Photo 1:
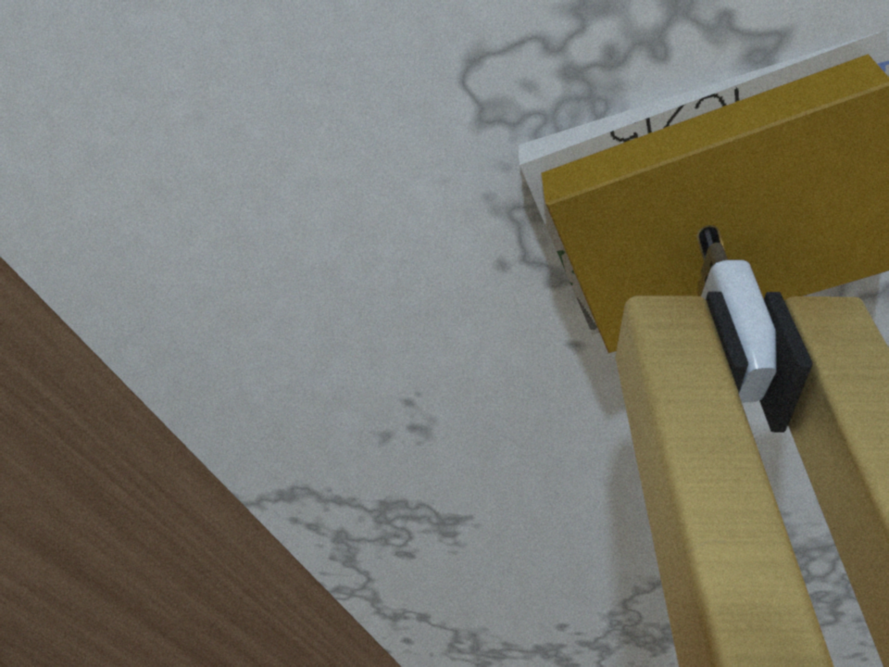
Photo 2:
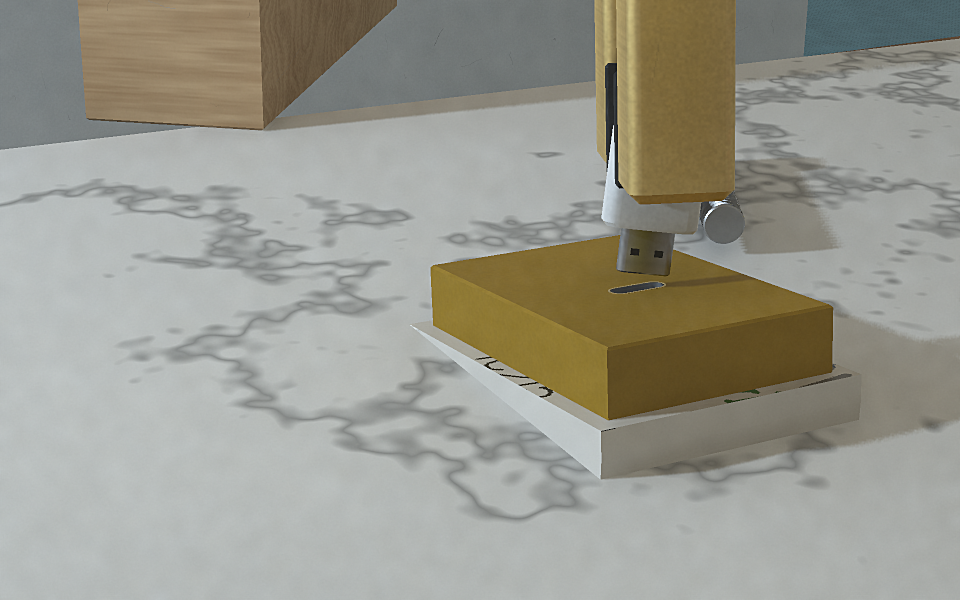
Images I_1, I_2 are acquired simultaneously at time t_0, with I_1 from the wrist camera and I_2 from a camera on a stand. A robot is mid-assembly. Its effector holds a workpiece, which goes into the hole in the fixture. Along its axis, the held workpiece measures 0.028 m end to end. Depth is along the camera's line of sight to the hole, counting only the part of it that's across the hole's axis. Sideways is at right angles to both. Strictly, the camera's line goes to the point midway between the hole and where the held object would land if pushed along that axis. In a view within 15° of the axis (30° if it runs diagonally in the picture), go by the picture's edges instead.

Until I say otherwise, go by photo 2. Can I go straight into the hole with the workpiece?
No. Tilt the workpiece's tail end 8° left and 5° closer to the camera, pivoting on its leading end. Twist it 23° counterclockwise, as seen from its tail end. Shift the workpiece 0.9 mm left. Then guide it straight in.
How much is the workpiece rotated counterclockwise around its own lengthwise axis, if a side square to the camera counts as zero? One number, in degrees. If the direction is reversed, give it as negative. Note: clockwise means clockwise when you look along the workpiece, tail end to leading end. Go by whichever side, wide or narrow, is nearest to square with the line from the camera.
10
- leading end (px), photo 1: (711, 258)
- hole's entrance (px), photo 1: (711, 246)
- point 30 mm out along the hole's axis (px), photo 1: (756, 363)
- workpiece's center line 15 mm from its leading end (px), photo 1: (734, 323)
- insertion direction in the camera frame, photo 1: [0.01, -0.66, 0.75]
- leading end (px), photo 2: (642, 273)
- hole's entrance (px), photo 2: (637, 287)
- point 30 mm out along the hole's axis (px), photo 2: (634, 92)
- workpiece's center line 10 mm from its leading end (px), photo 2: (651, 208)
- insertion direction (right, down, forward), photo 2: [0.04, 0.96, 0.26]
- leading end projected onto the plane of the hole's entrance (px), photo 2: (642, 288)
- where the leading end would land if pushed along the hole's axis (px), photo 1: (708, 250)
